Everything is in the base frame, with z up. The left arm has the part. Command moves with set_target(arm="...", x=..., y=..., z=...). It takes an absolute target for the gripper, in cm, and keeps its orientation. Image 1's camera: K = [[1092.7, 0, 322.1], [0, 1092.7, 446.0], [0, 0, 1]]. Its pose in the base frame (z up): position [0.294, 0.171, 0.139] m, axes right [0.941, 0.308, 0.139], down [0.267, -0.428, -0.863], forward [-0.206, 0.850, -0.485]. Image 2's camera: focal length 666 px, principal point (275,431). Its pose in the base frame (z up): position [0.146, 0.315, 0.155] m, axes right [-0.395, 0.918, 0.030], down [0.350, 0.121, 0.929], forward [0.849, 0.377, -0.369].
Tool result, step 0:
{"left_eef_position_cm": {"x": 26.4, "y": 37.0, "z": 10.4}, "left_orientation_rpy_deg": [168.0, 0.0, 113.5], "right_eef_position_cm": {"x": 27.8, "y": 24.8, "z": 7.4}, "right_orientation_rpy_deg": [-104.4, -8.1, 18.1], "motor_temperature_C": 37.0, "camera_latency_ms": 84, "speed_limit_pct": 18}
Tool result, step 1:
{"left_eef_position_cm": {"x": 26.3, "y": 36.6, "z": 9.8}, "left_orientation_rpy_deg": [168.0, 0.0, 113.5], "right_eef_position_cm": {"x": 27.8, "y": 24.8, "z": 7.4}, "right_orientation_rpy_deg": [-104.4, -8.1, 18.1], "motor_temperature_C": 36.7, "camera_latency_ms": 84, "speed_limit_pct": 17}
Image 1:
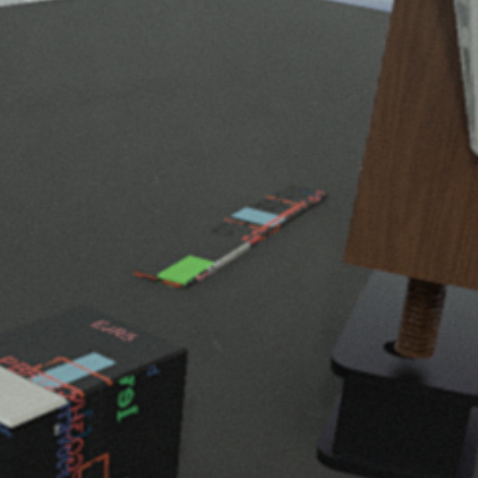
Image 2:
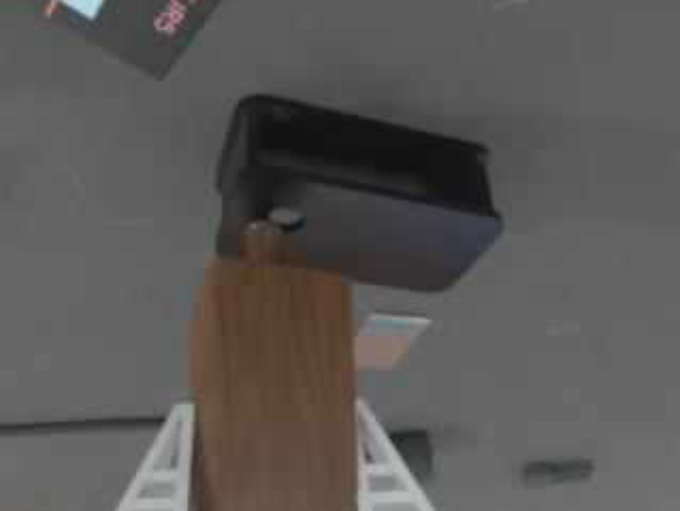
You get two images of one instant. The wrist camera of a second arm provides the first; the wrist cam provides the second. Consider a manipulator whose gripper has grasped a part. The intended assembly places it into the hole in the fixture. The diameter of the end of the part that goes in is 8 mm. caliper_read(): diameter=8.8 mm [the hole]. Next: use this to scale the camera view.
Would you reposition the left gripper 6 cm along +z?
set_target(arm="left", x=26.3, y=36.6, z=15.8)

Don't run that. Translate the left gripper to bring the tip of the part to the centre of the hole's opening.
set_target(arm="left", x=26.0, y=37.1, z=9.6)
